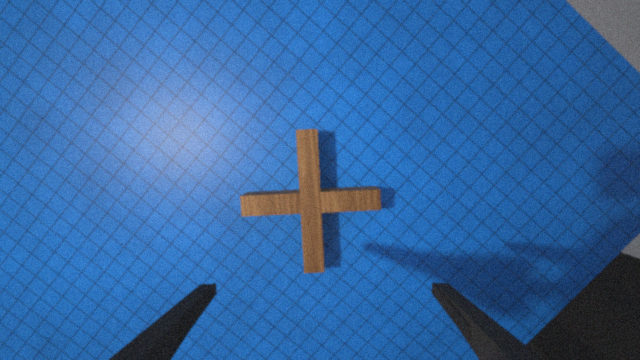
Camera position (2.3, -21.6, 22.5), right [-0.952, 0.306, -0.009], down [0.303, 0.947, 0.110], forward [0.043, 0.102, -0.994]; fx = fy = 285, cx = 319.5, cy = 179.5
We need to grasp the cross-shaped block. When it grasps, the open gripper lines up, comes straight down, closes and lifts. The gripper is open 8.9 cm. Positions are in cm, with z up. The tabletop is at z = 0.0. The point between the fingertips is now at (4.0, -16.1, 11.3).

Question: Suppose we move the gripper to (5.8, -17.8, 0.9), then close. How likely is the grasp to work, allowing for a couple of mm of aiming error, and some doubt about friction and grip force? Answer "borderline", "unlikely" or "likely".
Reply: borderline
